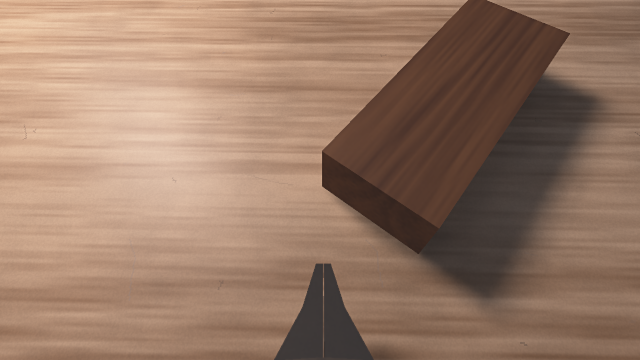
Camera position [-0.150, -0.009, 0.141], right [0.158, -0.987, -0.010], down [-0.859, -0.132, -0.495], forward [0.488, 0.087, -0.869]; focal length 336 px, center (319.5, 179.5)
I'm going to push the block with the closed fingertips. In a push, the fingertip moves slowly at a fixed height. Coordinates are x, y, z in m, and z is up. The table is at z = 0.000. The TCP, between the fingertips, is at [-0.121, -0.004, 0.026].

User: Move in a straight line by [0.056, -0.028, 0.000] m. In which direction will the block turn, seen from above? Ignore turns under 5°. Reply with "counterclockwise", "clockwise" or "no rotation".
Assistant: no rotation
